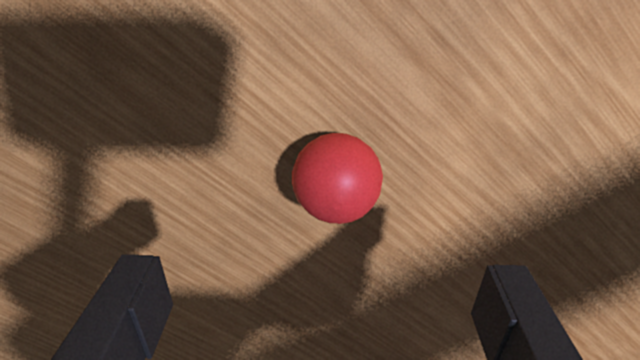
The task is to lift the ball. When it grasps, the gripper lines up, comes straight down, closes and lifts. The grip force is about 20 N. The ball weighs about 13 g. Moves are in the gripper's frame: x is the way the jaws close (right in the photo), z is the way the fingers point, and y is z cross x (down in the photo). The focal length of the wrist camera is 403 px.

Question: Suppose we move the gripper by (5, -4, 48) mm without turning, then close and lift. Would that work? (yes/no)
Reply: yes

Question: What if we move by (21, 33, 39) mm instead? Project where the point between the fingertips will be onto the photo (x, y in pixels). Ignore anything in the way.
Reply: (373, 268)

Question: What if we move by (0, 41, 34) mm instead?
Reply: (321, 289)

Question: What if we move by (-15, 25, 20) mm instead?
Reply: (279, 288)

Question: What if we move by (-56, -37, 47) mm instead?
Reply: (159, 96)

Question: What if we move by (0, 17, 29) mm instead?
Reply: (322, 255)
